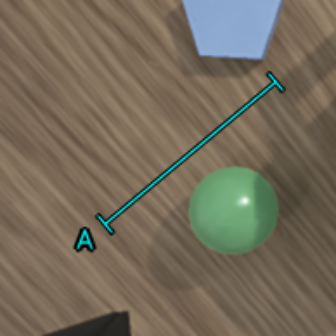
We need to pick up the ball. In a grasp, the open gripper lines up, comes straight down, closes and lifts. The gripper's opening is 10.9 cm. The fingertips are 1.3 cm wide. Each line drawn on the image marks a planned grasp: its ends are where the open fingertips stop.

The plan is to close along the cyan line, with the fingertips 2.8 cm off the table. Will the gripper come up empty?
Yes
